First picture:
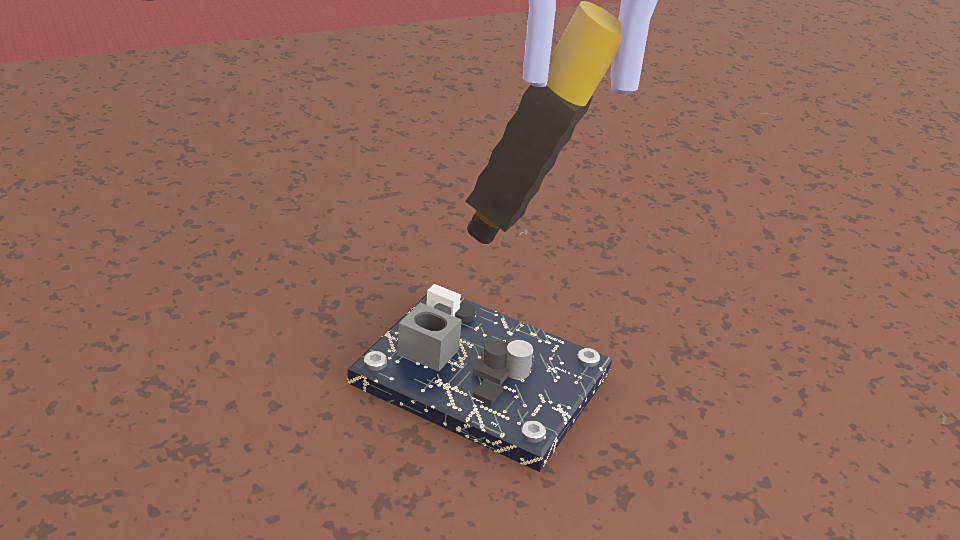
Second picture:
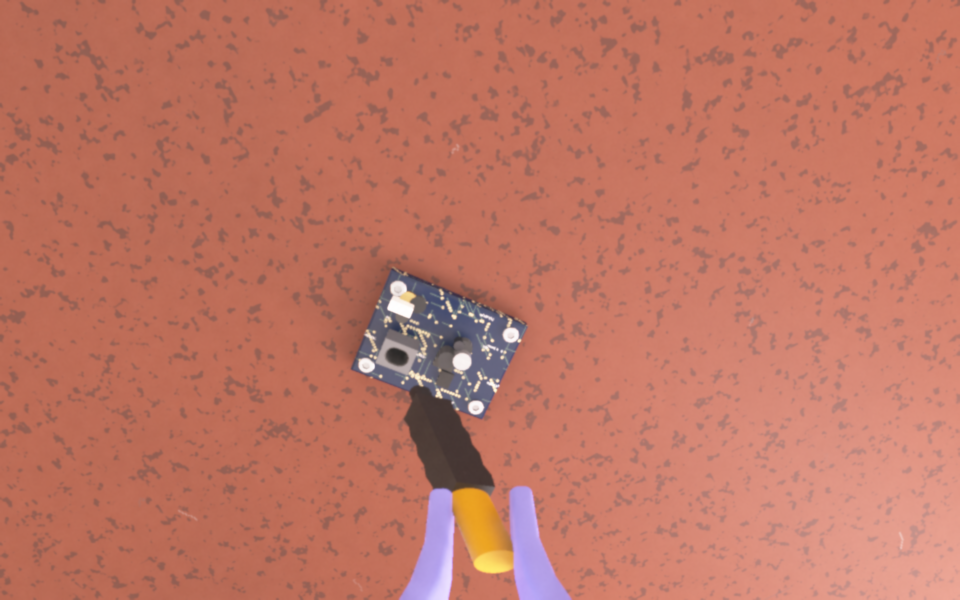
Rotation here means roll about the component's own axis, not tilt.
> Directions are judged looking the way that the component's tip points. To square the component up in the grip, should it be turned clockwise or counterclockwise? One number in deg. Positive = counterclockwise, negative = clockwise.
28

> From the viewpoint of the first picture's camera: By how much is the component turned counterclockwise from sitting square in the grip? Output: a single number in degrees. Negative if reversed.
-28
